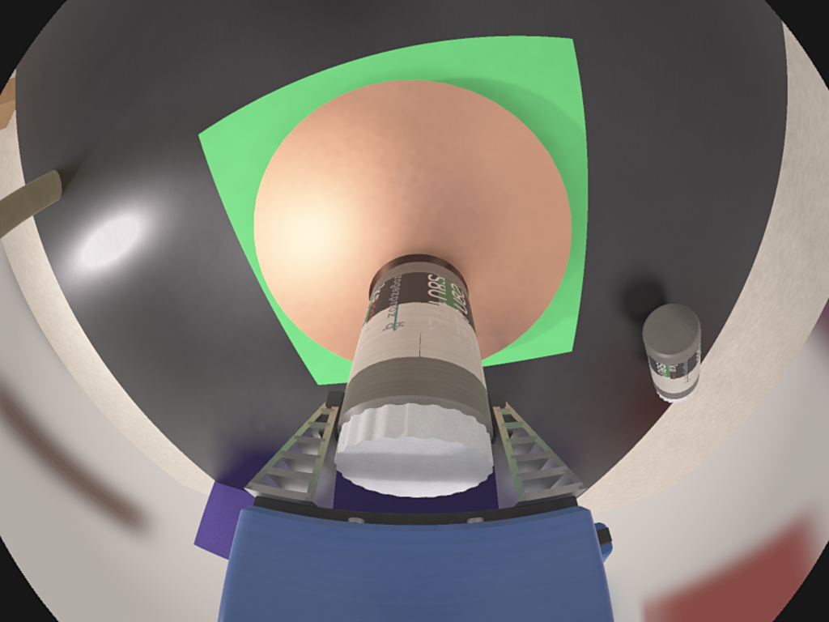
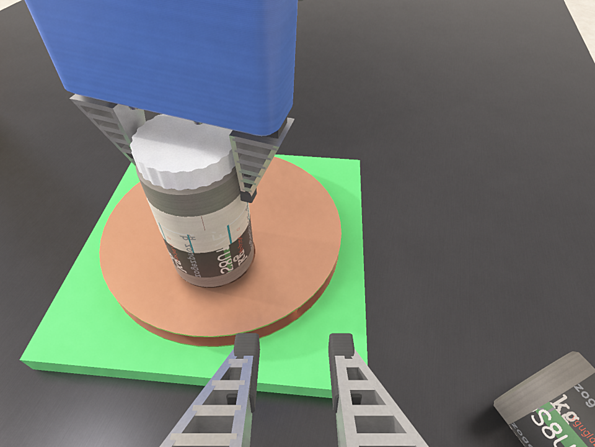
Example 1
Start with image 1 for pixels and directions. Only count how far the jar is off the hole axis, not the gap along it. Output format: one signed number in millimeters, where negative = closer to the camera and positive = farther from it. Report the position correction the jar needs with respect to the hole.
-2
